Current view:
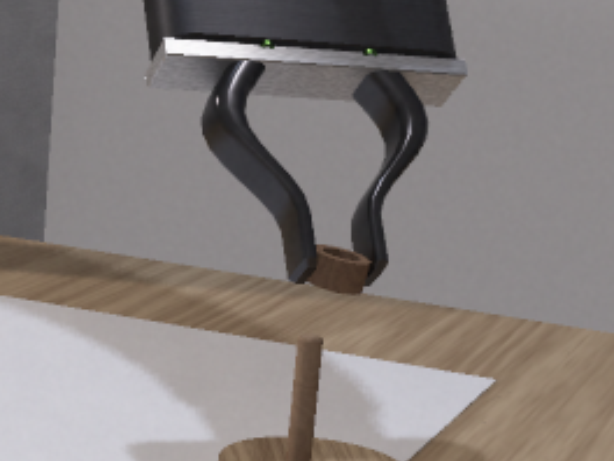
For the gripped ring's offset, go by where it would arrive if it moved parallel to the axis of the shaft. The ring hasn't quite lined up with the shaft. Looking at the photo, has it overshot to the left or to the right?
It has overshot to the right.
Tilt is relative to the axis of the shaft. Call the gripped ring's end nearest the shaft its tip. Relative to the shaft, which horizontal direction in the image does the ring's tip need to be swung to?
Right
